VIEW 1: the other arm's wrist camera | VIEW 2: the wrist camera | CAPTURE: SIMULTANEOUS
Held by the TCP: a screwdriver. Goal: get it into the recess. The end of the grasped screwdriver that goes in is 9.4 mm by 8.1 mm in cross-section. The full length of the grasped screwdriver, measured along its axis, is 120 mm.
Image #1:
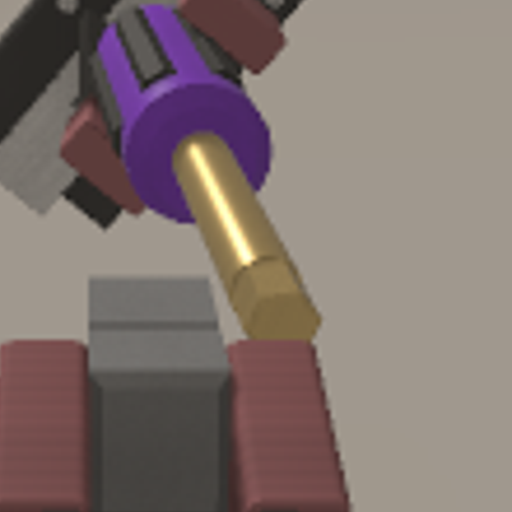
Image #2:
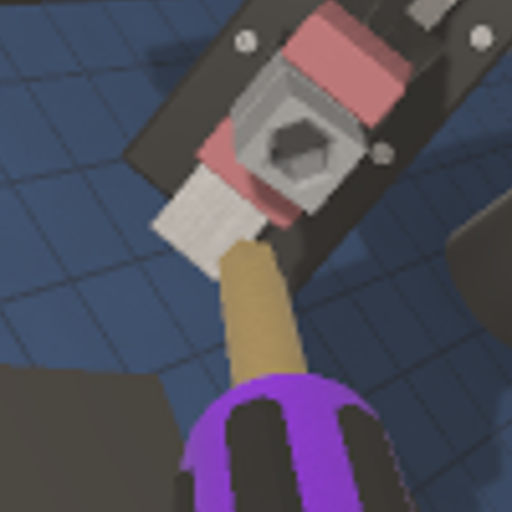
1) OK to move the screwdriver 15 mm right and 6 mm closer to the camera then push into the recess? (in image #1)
Not yet. That move goes the wrong way. Tilt the screwdriver's back end 4° right and 2° farther from the camera, pivoting on its tip. Turn it 23° clockwise, as seen from its back end. Move the screwdriver 15 mm left and 6 mm closer to the camera. Then slide it straight in.
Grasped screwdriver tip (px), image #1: (284, 328)
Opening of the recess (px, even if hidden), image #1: (147, 340)
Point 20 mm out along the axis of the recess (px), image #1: (139, 271)
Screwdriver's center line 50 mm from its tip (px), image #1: (211, 181)
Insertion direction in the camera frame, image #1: [0.00, 0.16, -0.99]
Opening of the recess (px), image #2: (301, 155)
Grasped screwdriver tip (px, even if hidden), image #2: (248, 265)
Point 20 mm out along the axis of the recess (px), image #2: (311, 208)
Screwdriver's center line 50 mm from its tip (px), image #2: (277, 419)
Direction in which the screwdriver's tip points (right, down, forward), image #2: [-0.03, -0.26, 0.97]
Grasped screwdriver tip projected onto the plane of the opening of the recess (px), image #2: (245, 242)
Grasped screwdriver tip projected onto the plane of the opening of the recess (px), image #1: (294, 359)
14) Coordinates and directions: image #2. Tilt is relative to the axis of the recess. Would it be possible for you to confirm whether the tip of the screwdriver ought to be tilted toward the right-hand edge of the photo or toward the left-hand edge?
It ought to be tilted toward the right-hand edge.
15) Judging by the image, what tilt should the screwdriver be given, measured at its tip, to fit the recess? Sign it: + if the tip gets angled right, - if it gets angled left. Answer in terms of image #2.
2°
